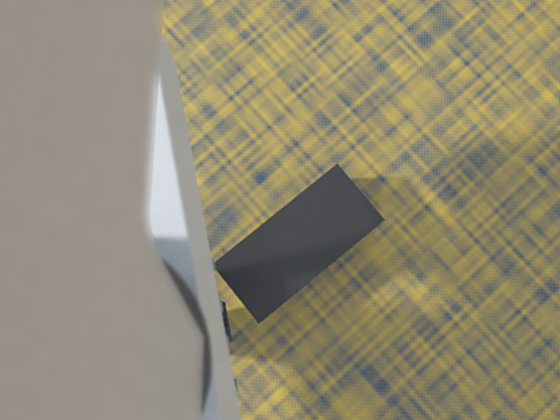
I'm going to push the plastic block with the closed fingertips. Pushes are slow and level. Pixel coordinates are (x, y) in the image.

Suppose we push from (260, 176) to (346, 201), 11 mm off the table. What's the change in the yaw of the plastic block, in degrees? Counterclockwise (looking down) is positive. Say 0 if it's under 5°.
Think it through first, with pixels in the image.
In the image, it goes mostly right.
The center of mass is at (298, 245).
The push's line passes above the center of mass.
Pushing right, above the center of mass, turns it clockwise.
Answer: -34
